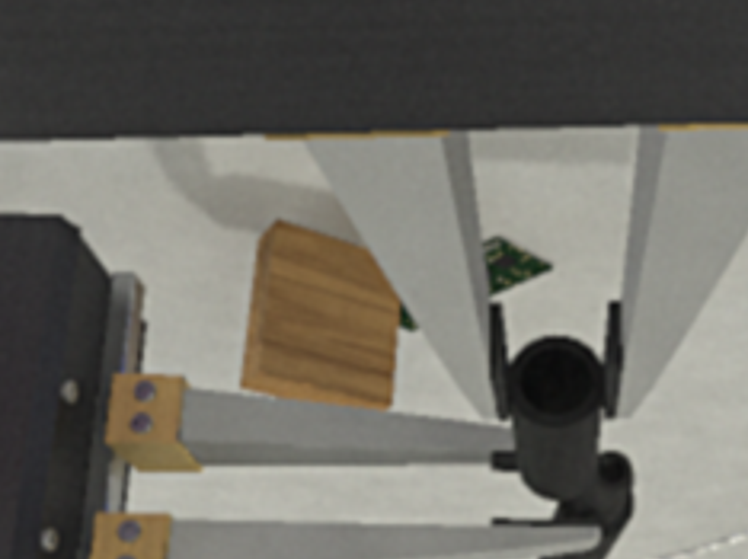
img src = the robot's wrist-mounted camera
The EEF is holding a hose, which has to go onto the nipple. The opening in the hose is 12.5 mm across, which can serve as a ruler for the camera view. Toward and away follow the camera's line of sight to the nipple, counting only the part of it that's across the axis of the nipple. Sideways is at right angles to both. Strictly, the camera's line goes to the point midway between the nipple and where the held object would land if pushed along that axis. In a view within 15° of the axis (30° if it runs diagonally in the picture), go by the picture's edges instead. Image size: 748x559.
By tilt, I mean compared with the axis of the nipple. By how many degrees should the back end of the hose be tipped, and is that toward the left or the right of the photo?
4.7°, toward the right.

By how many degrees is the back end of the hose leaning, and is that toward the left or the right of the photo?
4.7°, toward the left.

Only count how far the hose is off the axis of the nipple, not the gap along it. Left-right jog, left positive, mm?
-12 mm

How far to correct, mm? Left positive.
-12 mm

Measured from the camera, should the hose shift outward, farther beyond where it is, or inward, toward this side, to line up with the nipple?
Outward

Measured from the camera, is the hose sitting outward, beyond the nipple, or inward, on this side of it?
Inward
